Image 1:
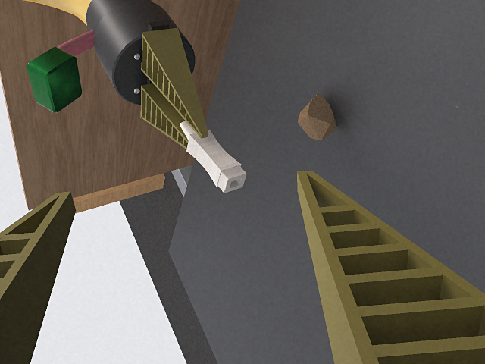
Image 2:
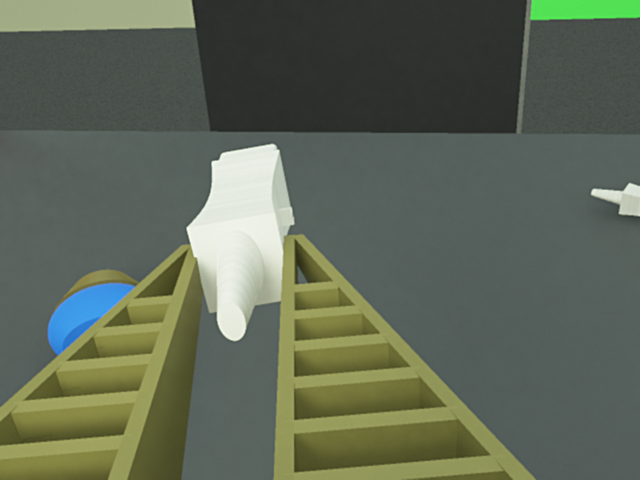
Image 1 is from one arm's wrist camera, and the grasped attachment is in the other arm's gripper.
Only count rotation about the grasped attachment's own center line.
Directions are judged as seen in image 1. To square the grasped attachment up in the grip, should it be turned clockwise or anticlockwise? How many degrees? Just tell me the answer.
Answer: Anticlockwise, 5 degrees
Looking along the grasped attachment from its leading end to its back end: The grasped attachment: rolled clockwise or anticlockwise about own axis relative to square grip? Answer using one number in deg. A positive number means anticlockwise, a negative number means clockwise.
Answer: -5
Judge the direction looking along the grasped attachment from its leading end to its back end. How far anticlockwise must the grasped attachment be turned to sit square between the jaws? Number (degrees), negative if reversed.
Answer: 5
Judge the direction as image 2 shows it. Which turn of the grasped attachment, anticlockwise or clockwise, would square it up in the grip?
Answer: Clockwise
